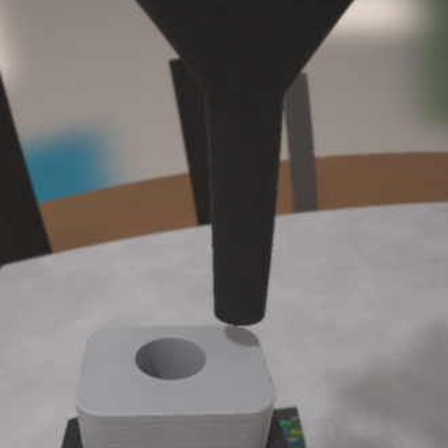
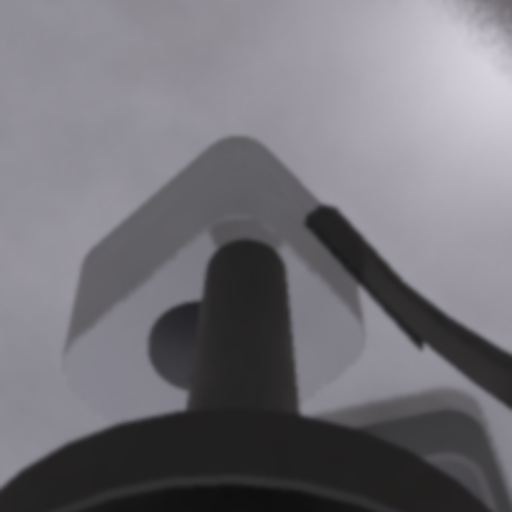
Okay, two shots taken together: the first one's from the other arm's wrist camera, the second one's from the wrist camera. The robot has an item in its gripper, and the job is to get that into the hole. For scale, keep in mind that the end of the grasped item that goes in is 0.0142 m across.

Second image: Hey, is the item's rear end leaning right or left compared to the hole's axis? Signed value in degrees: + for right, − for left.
-1
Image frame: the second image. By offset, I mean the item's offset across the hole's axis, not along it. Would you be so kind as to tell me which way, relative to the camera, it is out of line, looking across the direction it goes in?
Toward the camera
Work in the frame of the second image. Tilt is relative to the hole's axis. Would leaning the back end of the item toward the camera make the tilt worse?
No
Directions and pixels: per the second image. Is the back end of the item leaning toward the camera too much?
No
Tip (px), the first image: [239, 312]
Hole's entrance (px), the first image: [170, 357]
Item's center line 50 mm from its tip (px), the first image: [244, 76]
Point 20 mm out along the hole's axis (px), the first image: [170, 273]
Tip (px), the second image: [246, 275]
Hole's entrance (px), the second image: [199, 347]
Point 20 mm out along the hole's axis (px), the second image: [196, 414]
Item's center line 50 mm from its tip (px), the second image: [241, 478]
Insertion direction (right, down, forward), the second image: [0.08, -0.40, 0.91]
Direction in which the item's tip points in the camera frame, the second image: [0.10, -0.43, 0.90]
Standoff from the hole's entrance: 7 mm
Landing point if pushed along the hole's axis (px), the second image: [245, 253]
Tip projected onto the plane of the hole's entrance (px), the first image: [236, 339]
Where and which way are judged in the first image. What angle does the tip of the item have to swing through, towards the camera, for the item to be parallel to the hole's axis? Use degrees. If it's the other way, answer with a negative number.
+1
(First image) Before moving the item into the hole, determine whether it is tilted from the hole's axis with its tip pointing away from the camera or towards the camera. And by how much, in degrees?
Away, 1 deg
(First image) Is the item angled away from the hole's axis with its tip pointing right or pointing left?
Right
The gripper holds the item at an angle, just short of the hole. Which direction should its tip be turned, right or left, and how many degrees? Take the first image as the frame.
Left, 2 degrees
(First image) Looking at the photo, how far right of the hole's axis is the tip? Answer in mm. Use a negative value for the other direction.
+14
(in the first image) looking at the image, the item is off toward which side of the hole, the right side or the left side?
the right side
